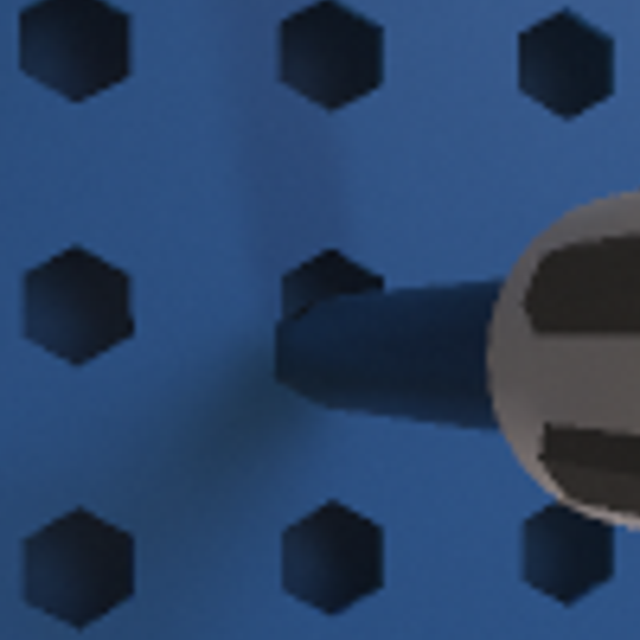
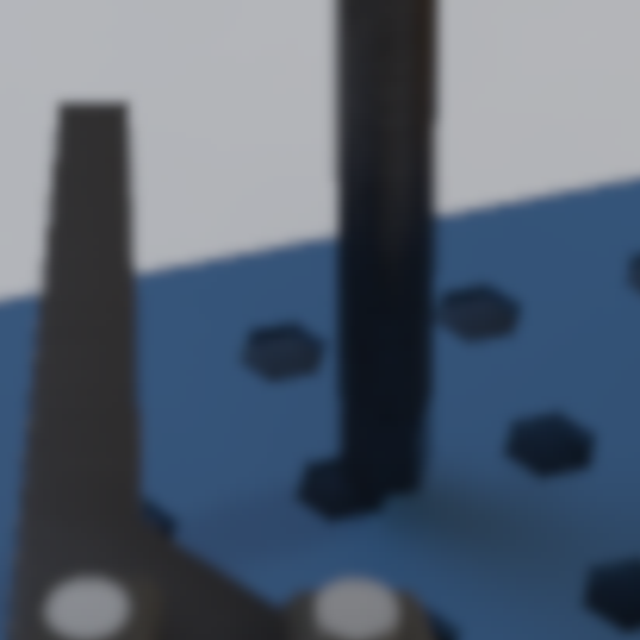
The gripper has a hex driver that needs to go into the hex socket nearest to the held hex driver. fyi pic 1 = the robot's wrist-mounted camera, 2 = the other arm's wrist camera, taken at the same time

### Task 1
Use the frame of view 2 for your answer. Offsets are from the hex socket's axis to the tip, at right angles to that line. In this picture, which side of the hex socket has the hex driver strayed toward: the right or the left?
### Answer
It has strayed toward the right.

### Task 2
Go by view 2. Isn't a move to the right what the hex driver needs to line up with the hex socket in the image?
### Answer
No

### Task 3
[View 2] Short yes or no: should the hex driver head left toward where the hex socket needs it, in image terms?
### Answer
Yes

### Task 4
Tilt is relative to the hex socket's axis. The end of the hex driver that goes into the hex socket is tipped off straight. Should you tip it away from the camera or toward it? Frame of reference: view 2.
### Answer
away

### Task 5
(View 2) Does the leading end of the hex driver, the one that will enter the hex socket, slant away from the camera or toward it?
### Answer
toward

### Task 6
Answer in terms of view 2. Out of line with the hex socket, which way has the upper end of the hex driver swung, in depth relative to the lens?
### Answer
Away from the lens
